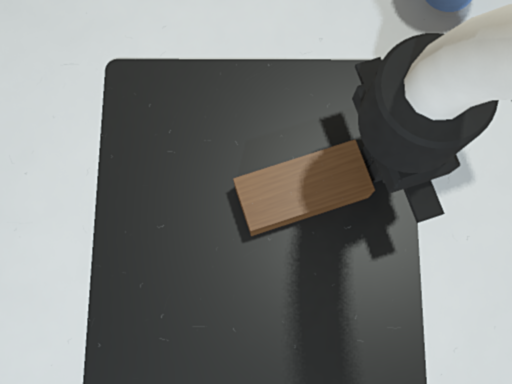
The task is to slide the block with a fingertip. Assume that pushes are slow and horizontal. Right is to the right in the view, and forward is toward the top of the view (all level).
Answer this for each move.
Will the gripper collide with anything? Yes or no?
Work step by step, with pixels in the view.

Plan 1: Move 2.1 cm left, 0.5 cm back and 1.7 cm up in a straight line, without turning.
Path of the gripper's tip: [376, 164] to [356, 164]
Height above the table: 0.7 cm to 2.4 cm
After 0.7 cm, a finger hits the block at [354, 154].
Answer: Yes
